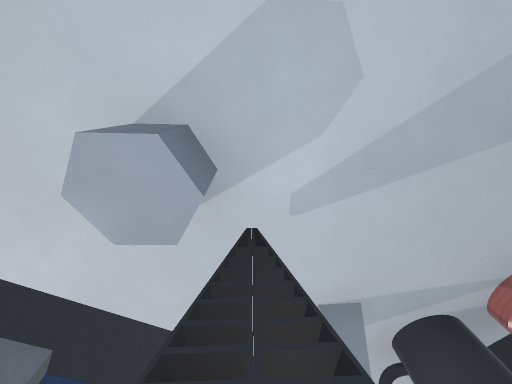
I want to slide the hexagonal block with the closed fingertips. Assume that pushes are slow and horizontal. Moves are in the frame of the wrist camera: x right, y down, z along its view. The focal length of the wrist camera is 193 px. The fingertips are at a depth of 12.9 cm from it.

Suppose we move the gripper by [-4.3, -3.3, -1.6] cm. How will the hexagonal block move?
It slides along with almost no turn.
